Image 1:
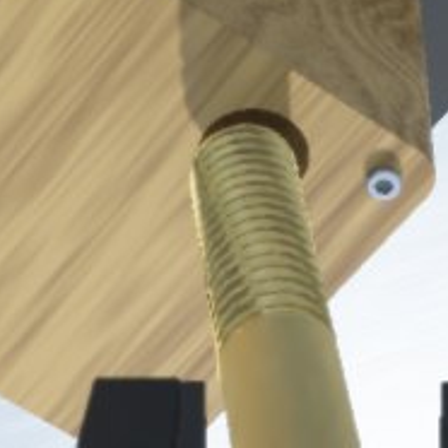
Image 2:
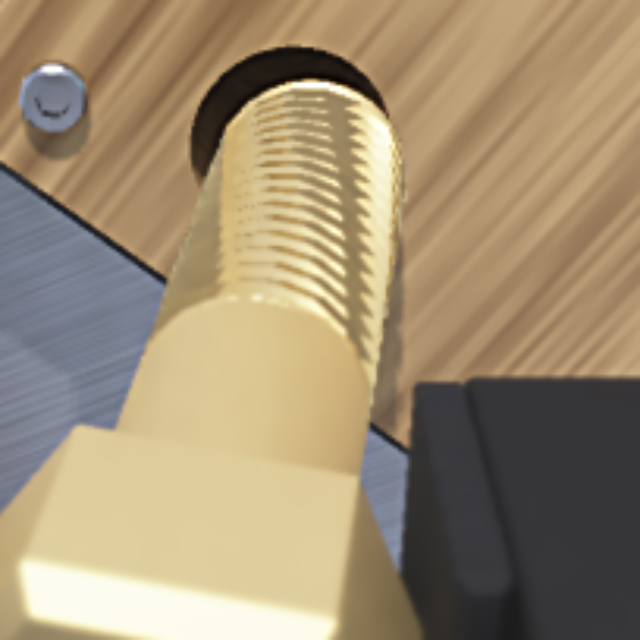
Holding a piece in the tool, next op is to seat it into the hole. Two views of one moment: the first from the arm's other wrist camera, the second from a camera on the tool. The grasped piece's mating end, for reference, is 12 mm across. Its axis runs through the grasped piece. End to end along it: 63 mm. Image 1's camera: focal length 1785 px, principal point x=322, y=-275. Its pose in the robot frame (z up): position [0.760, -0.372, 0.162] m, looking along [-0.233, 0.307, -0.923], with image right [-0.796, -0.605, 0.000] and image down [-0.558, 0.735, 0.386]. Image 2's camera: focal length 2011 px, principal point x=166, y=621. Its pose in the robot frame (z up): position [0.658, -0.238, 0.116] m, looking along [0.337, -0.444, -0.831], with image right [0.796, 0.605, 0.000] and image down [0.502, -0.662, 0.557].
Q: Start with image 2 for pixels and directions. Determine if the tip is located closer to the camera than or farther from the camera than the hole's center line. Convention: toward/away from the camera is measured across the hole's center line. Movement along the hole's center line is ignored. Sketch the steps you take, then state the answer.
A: Image 2: tip at x=312, y=170, hole at x=290, y=146
Image 1: tip at x=241, y=166, hole at x=253, y=155
Let g be the gap along the axis, d the offset away from image 2's camera, and s the offset to the right in image 2
s ≈ 1.1 mm
In image 2 it looks 1.6 mm out along the axis: 0.36 g + 0.93 d - 0.01 s = 1.6
In image 1 it looks 1.2 mm out along the axis: 0.59 g - 0.78 d + 0.2 s = 1.2
Solving: g = 2.6 mm, d = 0.7 mm
So: Farther
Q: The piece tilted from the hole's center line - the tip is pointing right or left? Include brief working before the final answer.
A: Tip at x=312, y=170
30 mm back along its center line: x=253, y=397
If it were straight, that would be at x=349, y=398
The difference has a component of 94.6 px left
At about 20.34 px/mm, that's 94.6 / 20.34 = 4.7 mm
Its back end leans asin(4.7 / 30) = 9° that way, so its tip points right
So: Right
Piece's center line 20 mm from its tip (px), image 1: x=264, y=285
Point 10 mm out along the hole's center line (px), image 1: x=250, y=212
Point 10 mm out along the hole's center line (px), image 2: x=299, y=208
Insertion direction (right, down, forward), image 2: [0.00, -0.56, 0.83]
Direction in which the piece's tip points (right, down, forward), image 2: [0.16, -0.55, 0.82]
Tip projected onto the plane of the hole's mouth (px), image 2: x=309, y=154
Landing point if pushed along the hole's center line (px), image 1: x=242, y=151
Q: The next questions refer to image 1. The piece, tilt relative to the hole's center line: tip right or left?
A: Left
